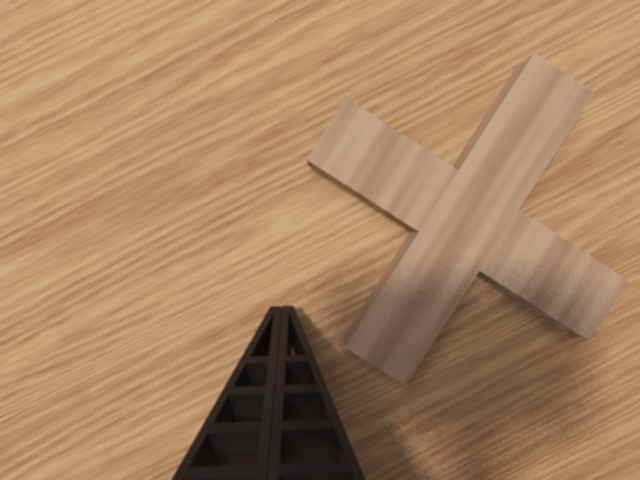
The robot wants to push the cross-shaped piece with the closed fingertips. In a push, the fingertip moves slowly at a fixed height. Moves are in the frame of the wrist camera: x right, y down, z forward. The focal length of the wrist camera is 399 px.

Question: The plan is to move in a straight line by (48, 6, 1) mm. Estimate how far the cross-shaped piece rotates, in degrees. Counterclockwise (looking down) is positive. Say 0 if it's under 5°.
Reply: 30
